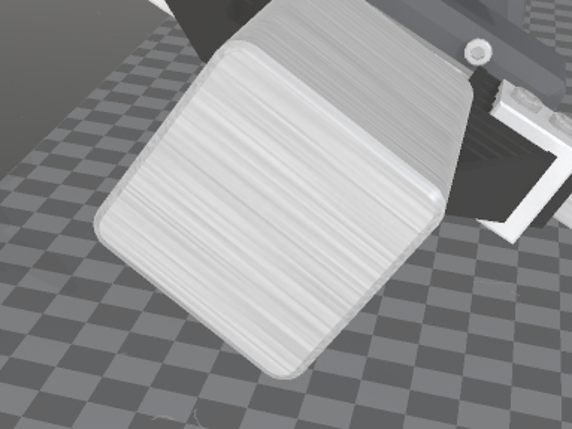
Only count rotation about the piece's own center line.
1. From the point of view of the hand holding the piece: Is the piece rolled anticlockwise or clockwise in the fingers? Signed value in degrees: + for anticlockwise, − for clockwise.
4
